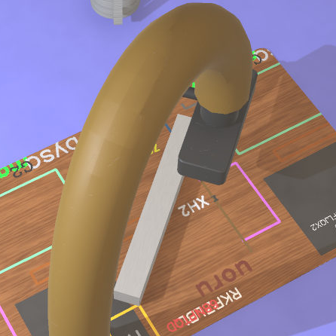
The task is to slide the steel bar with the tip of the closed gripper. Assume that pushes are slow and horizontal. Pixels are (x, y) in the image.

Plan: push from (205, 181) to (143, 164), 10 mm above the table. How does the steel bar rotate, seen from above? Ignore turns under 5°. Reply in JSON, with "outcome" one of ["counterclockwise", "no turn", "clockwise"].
{"outcome": "counterclockwise"}
